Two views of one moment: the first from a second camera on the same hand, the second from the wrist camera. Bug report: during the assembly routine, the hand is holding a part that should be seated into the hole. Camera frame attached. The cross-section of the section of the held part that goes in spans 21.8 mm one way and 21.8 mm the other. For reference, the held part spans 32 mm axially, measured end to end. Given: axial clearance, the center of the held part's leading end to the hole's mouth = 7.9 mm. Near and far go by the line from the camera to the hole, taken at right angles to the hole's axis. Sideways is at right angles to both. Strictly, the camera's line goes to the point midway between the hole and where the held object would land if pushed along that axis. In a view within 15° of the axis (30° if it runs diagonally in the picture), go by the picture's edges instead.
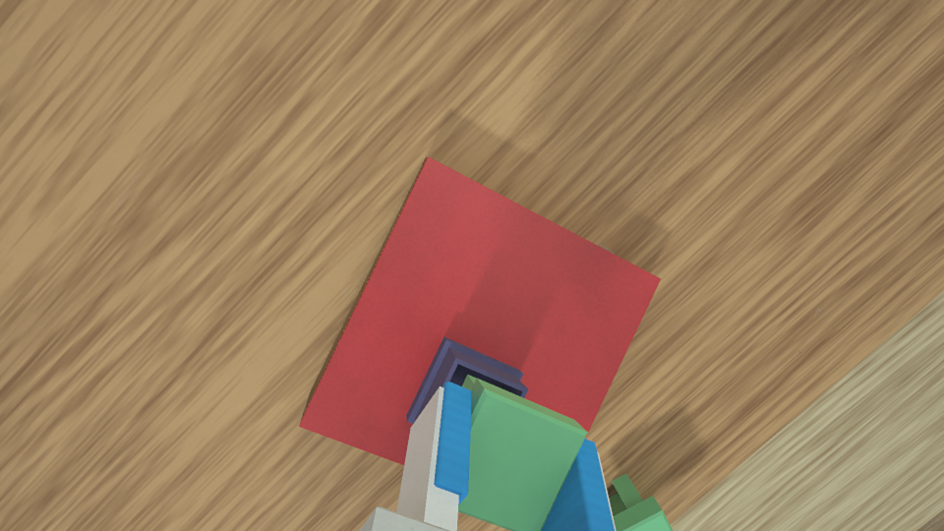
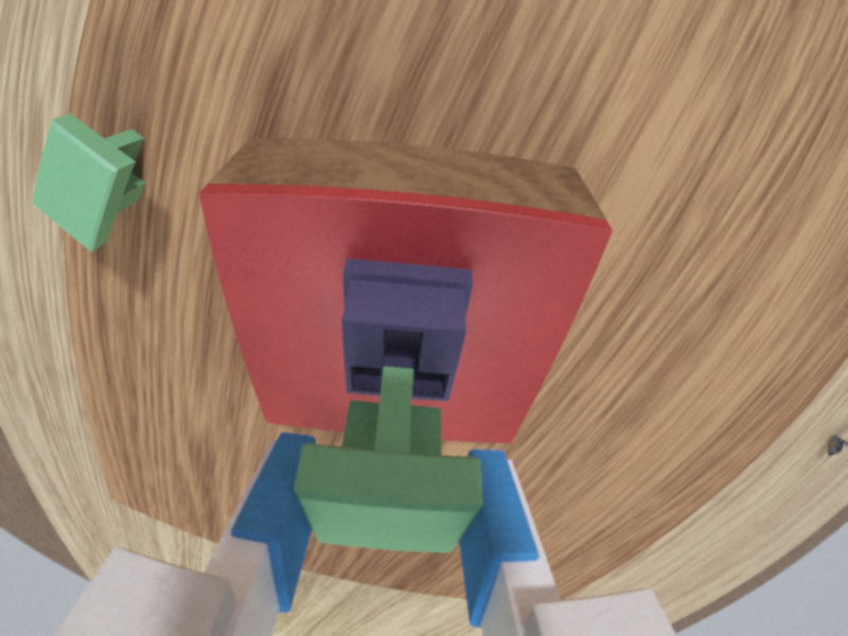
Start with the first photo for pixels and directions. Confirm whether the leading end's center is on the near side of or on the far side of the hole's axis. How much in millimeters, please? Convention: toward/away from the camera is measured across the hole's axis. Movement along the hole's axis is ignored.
0 mm
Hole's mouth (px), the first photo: (474, 411)
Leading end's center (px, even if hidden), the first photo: (482, 418)
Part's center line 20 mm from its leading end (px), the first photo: (499, 446)
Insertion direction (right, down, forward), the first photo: [-0.20, -0.09, 0.98]
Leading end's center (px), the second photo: (396, 394)
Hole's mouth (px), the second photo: (400, 365)
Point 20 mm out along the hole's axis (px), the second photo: (394, 438)
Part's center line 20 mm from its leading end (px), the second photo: (389, 474)
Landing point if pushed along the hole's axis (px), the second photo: (398, 367)
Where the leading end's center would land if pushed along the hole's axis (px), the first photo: (477, 409)
